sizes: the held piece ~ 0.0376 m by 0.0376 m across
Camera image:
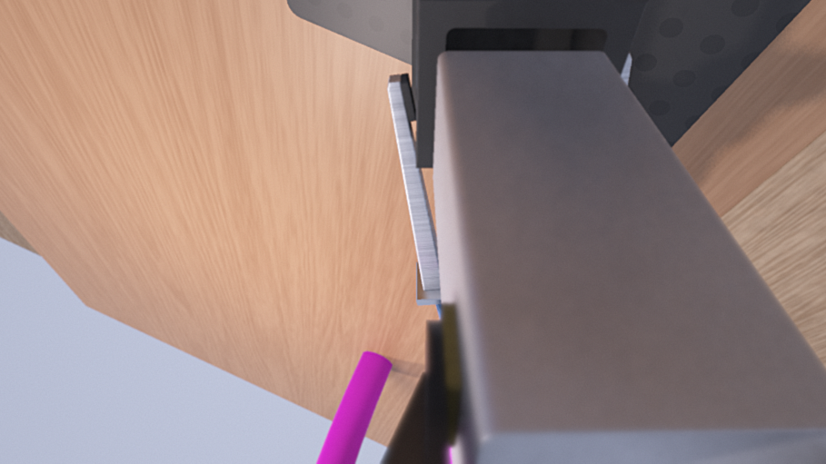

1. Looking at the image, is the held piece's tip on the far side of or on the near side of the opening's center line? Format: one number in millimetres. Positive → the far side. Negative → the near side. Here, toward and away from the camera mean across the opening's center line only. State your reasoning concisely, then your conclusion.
Tip at [511, 123], opening at [515, 97]
Gap along the axis ≈ 11.4 mm
Pushed straight in, it lands at [505, 97]
Its miss has a component of 2.6 px to the near side
Scale that way ≈ 3.13 px/mm
Offset = 2.6 / 3.13 = 0.8 mm
Final answer: -0.8
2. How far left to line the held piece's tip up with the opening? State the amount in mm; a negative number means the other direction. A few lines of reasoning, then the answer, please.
Tip at [511, 123], opening at [515, 97]
Gap along the axis ≈ 11.4 mm
Pushed straight in, it lands at [505, 97]
Its miss has a component of 9.4 px left
Scale that way ≈ 3.92 px/mm
Offset = 9.4 / 3.92 = 2.4 mm
Final answer: -2.4
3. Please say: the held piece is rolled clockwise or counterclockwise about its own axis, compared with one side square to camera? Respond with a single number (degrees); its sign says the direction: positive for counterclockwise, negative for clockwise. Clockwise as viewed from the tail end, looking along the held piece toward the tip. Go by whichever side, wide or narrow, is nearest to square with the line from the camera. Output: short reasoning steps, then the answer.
Across its tip, its midline runs from [435, 124] to [587, 123]
Square to the camera, that would run from [439, 147] to [589, 98]
So it's rolled about 22° clockwise
Final answer: -22
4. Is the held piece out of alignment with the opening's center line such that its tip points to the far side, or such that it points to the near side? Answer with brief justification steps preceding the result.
Tip at [511, 123]
50 mm back along its center line: [559, 284]
If it were straight, that would be at [549, 298]
The difference has a component of 11.2 px to the near side
At about 3.13 px/mm, that's 11.2 / 3.13 = 3.6 mm
Its tail end leans asin(3.6 / 50) = 4° that way, so its tip points to the far side
Final answer: far side
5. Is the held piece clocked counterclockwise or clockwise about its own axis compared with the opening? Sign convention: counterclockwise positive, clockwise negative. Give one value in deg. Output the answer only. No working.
0
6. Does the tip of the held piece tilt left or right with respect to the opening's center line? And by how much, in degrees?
left, 2°
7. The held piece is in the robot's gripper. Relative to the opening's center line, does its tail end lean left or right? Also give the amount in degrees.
right, 2°
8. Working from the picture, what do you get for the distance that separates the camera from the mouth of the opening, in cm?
13.3 cm
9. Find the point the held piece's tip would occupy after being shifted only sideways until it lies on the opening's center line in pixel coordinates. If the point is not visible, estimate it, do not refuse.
[521, 124]
